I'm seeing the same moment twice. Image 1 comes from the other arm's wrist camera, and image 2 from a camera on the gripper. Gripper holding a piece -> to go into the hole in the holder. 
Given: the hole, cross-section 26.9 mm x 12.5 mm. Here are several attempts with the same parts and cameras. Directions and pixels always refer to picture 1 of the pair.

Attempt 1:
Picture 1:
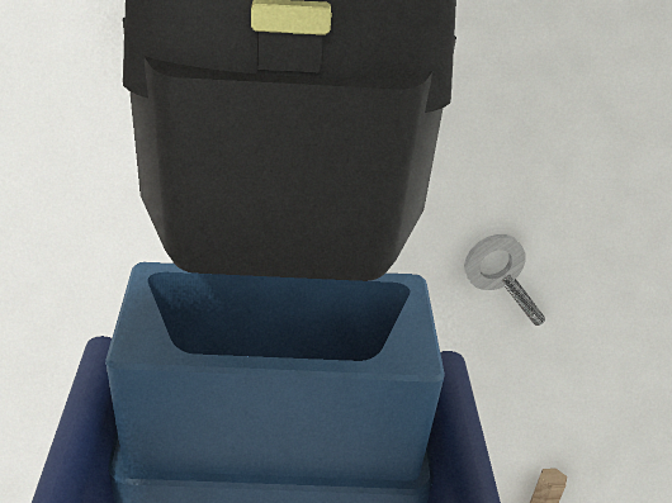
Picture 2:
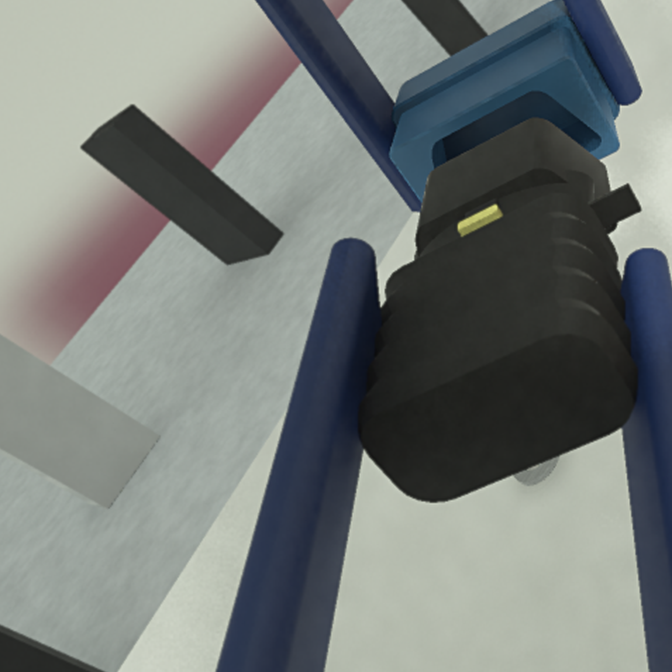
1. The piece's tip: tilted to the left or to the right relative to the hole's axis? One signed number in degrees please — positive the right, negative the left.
0
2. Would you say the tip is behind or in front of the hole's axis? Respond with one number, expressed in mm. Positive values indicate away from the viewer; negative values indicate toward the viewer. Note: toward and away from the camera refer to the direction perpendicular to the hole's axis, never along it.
0.0
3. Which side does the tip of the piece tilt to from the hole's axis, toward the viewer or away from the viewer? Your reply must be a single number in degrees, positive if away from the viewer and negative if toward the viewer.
0
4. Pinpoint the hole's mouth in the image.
(278, 314)
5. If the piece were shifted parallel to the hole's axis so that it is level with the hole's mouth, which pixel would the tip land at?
(278, 314)
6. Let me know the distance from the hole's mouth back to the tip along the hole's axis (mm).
8.7

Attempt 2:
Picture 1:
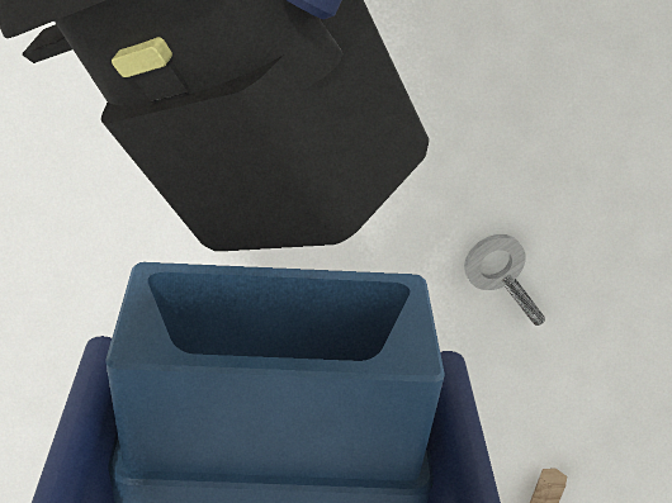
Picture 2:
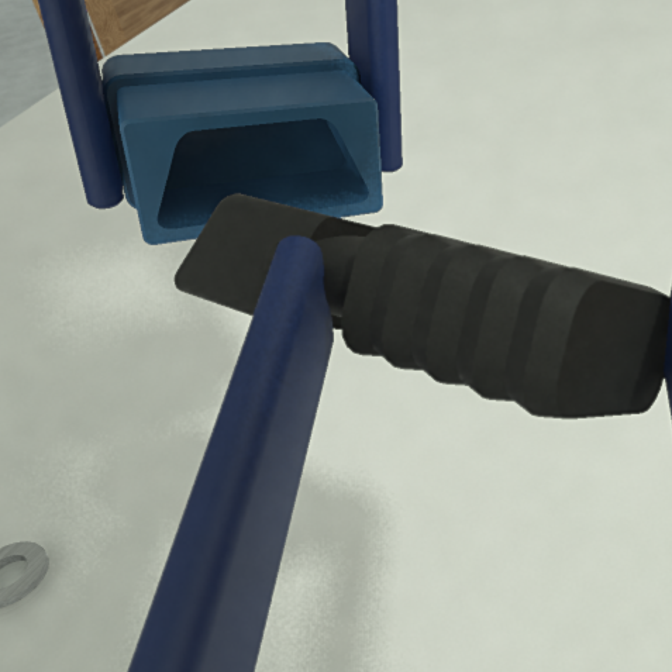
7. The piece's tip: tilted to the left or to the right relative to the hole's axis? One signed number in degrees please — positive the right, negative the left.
32
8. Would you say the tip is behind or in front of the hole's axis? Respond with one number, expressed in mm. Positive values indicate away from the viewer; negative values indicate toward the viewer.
7.7
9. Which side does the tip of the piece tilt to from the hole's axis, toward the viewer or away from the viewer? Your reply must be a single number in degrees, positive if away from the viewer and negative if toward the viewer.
6
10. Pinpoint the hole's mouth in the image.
(278, 314)
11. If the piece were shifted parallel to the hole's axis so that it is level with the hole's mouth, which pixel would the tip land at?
(292, 269)
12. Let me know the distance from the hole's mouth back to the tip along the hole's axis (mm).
7.8

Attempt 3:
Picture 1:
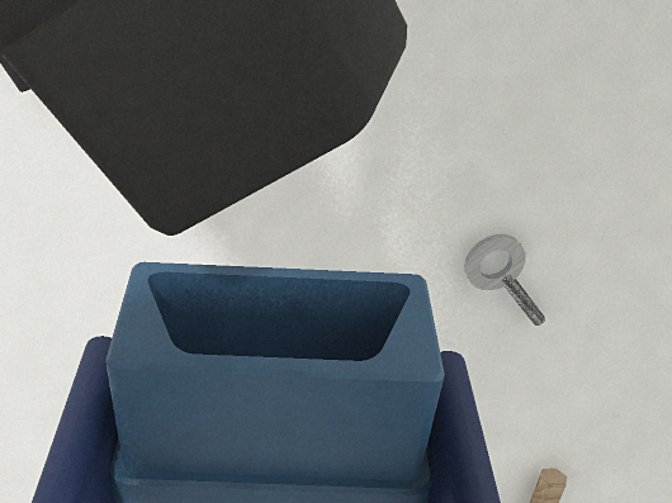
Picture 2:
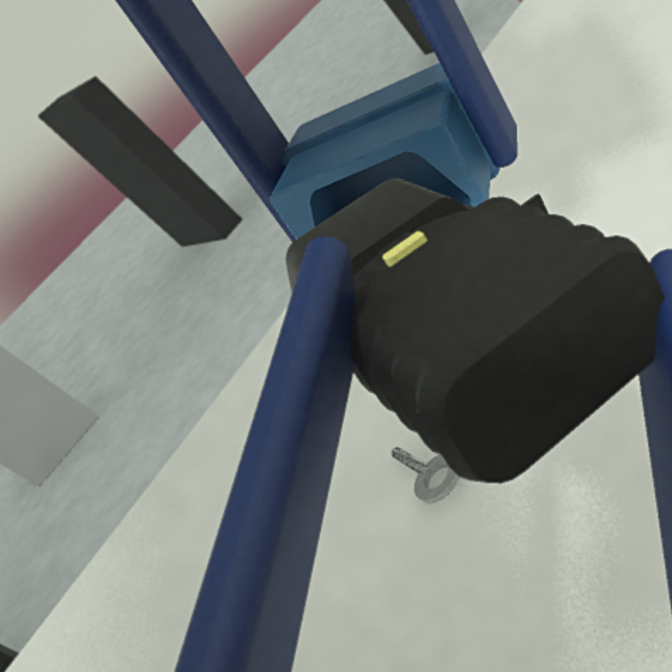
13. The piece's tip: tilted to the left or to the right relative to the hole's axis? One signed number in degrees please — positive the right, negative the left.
34
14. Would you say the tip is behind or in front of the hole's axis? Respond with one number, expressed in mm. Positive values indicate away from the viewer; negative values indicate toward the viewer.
-2.8
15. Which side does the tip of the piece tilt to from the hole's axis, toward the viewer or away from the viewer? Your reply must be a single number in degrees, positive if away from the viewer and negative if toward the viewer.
-1
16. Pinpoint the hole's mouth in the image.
(278, 314)
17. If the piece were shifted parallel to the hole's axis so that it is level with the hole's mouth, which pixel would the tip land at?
(260, 332)
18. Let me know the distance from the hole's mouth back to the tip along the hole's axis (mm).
18.5

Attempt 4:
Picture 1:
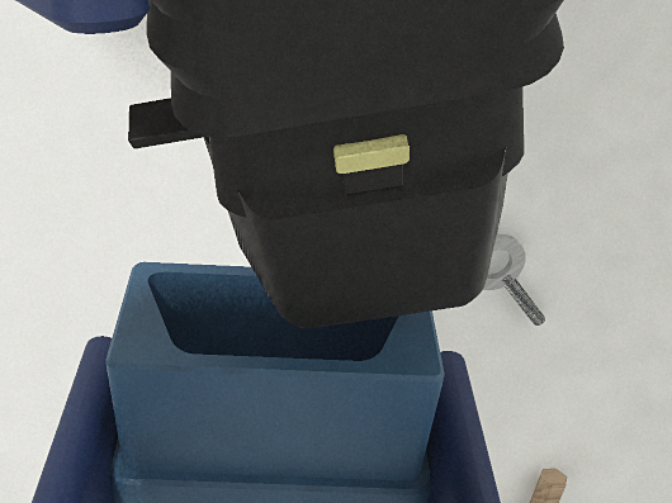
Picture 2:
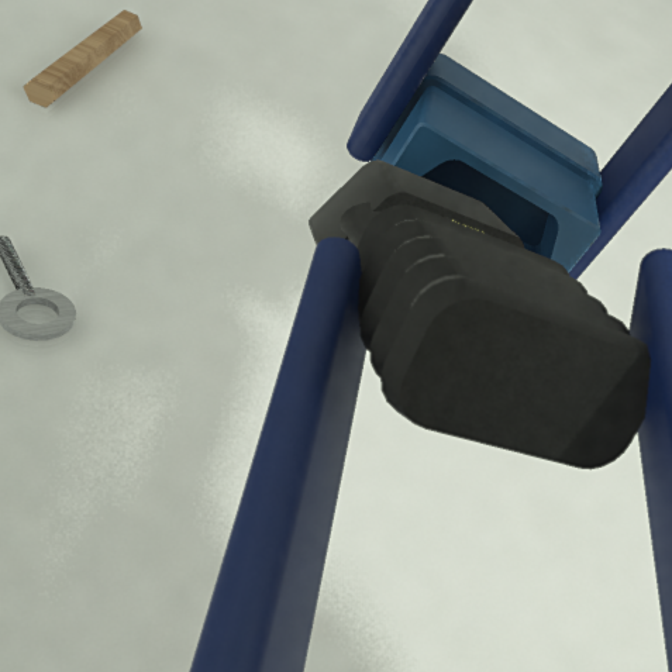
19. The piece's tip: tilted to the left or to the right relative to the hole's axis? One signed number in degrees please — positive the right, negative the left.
9
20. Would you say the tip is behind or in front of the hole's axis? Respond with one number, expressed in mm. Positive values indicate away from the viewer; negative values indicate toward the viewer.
4.3
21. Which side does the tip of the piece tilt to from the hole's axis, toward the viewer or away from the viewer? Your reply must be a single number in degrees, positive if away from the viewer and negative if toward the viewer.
20
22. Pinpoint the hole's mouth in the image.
(278, 314)
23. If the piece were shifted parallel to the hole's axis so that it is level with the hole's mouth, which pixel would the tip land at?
(371, 296)
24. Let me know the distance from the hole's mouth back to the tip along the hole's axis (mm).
3.5

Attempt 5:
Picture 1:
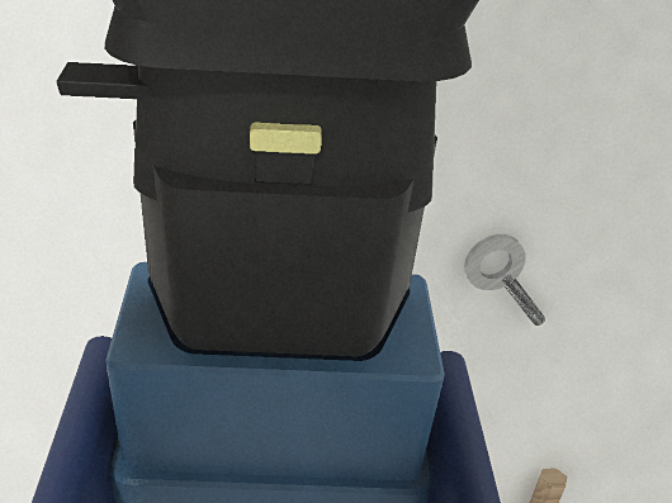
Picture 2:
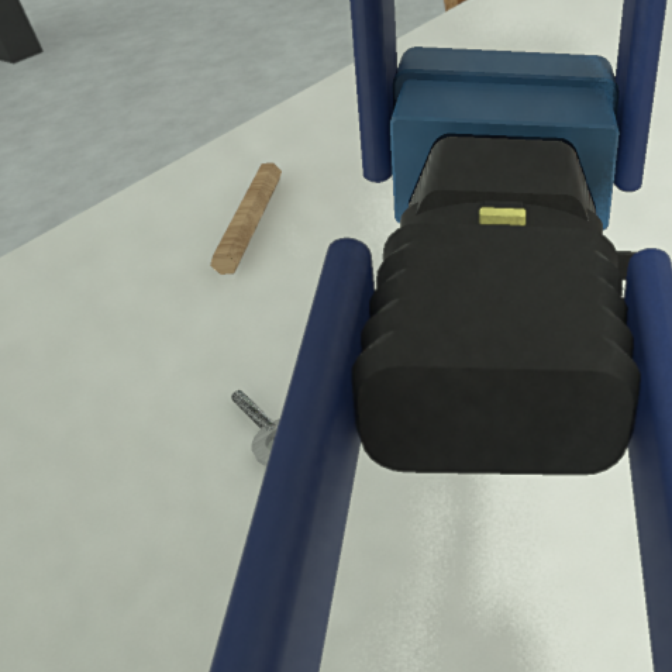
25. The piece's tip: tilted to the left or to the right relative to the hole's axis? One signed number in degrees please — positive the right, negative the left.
0
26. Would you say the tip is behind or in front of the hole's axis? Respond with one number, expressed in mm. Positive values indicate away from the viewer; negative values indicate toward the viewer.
0.0
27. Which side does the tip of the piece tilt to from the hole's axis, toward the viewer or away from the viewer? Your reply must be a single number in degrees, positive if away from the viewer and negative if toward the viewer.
0
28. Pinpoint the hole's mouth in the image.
(278, 314)
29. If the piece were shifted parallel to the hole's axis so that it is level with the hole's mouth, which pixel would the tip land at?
(278, 314)
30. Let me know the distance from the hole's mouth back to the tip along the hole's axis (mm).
0.2

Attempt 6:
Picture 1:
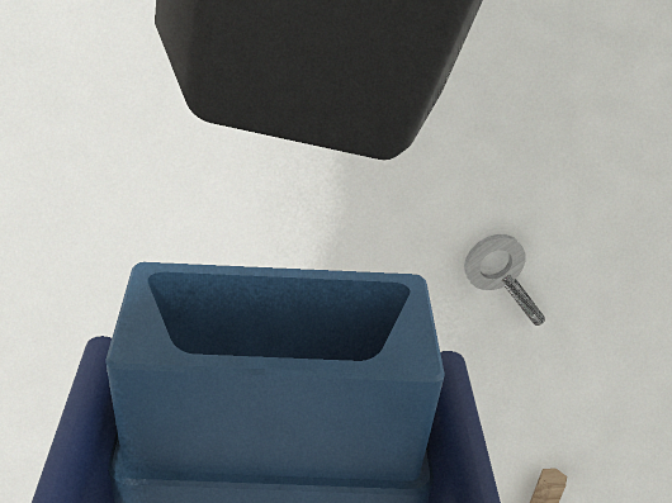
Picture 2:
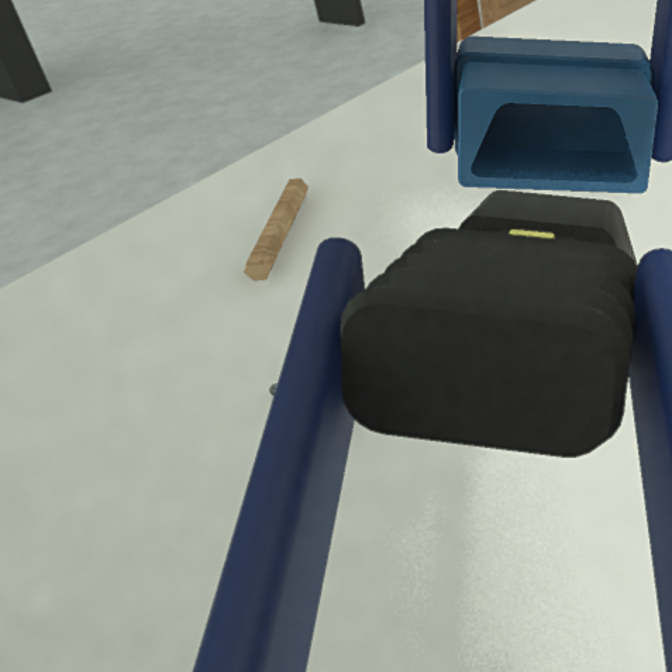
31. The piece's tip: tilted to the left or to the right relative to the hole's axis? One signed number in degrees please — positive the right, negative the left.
-11
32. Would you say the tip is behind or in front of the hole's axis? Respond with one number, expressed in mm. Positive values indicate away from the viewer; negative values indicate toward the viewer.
6.8
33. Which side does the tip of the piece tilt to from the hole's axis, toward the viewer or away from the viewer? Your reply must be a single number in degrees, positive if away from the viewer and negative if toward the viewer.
12
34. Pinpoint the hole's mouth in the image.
(278, 314)
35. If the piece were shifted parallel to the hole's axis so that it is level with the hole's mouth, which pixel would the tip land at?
(289, 274)
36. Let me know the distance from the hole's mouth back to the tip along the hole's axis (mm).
18.7
